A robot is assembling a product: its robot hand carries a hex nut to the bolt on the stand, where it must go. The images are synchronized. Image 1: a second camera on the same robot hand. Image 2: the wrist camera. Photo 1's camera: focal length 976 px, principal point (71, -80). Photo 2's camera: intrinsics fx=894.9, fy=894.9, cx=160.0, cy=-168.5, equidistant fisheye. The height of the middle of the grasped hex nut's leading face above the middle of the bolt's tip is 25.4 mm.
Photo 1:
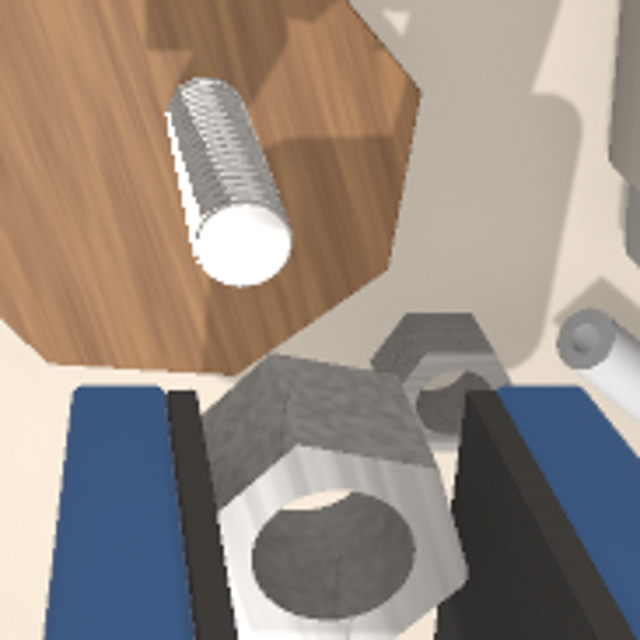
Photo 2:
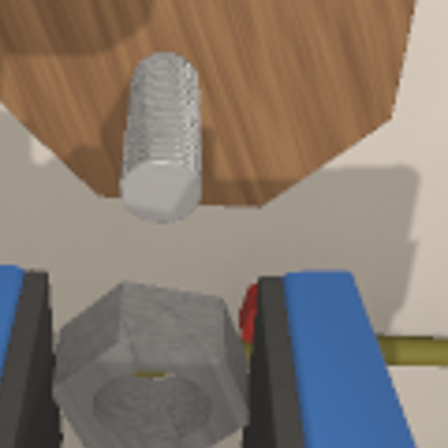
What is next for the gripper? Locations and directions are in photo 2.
It's lined up and straight, so slide it straight on.
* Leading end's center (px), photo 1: (302, 451)
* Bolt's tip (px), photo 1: (243, 245)
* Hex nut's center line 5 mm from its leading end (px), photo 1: (319, 510)
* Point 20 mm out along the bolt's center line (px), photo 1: (287, 397)
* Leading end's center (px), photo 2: (154, 343)
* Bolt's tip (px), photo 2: (160, 194)
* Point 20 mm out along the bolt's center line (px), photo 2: (156, 307)
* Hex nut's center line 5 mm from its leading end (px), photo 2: (153, 380)
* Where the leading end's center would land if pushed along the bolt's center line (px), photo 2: (160, 194)
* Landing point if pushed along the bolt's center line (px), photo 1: (243, 245)
